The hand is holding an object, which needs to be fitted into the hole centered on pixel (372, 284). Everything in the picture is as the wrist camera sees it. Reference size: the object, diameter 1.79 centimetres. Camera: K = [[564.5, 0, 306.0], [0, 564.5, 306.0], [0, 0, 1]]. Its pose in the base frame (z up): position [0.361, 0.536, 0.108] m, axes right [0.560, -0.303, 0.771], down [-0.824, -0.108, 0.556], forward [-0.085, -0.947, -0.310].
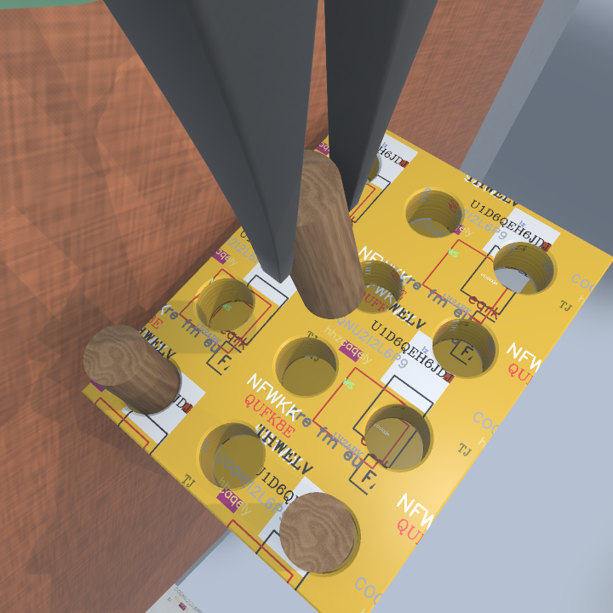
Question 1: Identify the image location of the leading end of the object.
[332, 289]
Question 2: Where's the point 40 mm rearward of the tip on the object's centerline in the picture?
[305, 213]
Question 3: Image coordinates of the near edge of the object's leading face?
[332, 319]
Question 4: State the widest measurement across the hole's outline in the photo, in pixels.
59 px
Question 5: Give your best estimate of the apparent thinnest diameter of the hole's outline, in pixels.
52 px
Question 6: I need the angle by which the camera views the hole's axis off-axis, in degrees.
26°
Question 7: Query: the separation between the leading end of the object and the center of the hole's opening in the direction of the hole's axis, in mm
32.3 mm
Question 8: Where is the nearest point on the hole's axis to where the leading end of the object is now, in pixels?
[376, 235]
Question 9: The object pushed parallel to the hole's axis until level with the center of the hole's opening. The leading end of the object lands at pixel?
[336, 331]
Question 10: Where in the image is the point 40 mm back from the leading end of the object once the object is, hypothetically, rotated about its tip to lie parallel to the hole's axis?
[326, 208]
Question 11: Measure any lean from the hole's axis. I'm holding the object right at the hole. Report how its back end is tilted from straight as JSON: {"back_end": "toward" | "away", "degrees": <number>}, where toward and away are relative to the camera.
{"back_end": "toward", "degrees": 2}
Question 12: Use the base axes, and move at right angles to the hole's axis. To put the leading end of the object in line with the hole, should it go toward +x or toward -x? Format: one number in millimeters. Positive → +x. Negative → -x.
+19.4
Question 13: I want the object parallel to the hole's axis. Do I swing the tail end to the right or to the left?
right
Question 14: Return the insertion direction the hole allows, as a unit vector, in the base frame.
[-0.37, -0.93, 0.00]
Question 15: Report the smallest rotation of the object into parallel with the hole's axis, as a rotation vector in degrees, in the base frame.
[4, -1, -5]
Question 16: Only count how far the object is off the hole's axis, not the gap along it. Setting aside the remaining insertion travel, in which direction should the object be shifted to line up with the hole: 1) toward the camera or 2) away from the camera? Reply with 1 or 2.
2
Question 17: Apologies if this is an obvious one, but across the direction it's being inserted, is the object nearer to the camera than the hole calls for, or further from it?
nearer
